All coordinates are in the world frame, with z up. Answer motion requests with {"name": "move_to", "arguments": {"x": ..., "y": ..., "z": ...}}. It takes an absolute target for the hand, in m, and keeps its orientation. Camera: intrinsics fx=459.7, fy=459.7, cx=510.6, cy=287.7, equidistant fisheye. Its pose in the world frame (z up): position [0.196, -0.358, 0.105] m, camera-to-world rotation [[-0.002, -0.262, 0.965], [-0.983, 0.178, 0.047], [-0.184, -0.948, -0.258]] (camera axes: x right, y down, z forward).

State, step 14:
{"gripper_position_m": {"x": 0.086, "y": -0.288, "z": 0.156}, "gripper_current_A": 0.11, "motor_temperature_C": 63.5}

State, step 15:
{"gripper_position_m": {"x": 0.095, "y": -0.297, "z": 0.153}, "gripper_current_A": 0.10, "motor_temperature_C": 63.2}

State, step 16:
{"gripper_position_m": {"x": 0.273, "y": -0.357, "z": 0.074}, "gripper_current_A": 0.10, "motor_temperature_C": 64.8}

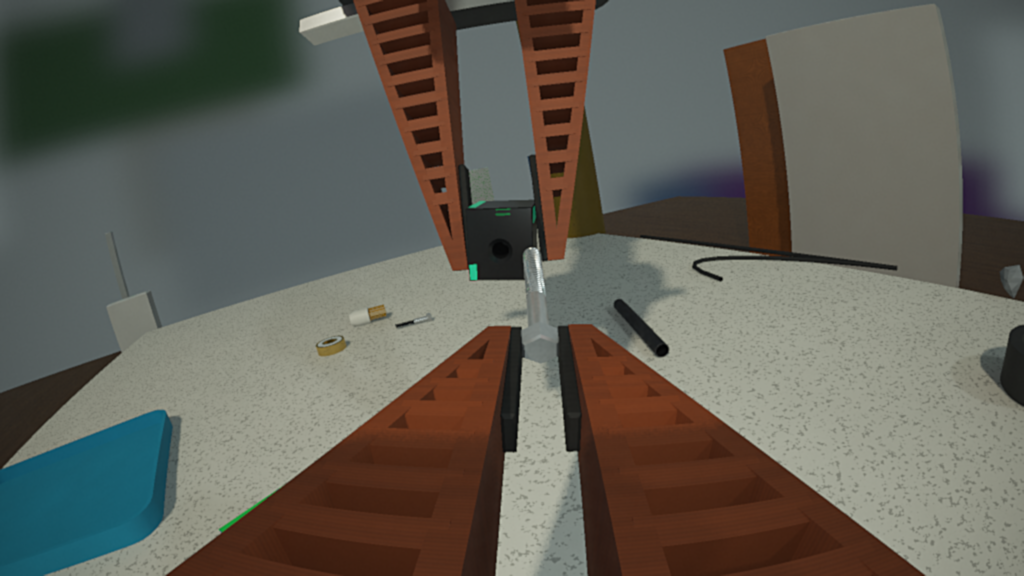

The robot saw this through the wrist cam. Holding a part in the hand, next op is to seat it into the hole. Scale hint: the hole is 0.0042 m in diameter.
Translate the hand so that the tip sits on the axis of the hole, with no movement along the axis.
{"name": "move_to", "arguments": {"x": 0.274, "y": -0.349, "z": 0.075}}
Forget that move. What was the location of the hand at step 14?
{"x": 0.086, "y": -0.288, "z": 0.156}
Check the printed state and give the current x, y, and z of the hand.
{"x": 0.273, "y": -0.357, "z": 0.074}
